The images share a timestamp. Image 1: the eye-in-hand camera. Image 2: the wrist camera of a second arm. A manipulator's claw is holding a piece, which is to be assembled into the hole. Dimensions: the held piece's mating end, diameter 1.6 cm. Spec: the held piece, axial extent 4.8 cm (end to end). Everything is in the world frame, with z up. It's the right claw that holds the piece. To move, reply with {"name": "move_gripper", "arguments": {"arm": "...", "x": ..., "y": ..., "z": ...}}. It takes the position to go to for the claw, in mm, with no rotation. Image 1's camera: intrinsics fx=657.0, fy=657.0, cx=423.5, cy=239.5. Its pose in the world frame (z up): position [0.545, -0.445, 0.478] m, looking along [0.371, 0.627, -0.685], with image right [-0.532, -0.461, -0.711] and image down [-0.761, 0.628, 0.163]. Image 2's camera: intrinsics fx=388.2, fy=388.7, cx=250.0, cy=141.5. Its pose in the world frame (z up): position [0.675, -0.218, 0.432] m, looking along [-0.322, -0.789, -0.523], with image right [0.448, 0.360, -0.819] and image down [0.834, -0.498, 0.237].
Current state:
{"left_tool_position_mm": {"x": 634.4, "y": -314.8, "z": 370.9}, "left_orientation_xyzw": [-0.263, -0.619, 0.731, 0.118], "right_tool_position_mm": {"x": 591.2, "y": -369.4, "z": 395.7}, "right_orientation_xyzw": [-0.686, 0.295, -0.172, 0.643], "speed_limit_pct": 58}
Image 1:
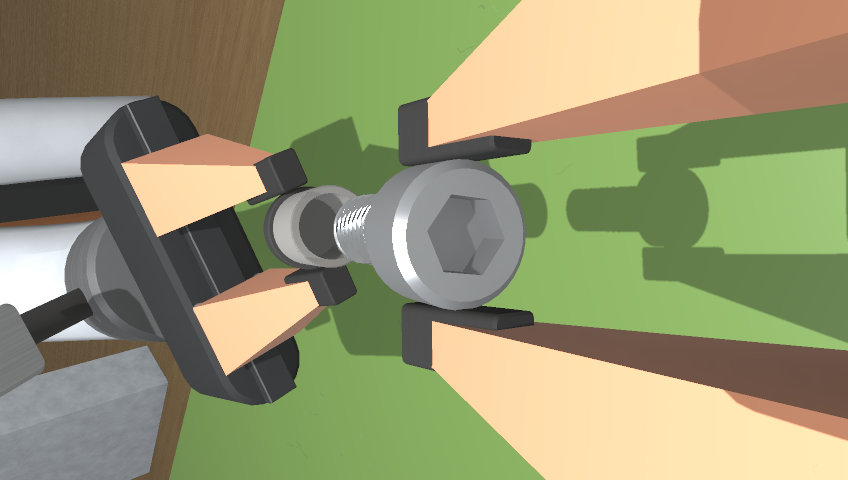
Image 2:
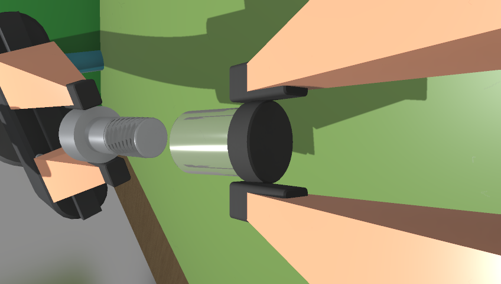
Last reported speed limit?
58%
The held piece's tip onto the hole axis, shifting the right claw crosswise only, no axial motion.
{"name": "move_gripper", "arguments": {"arm": "right", "x": 592.6, "y": -369.7, "z": 397.3}}
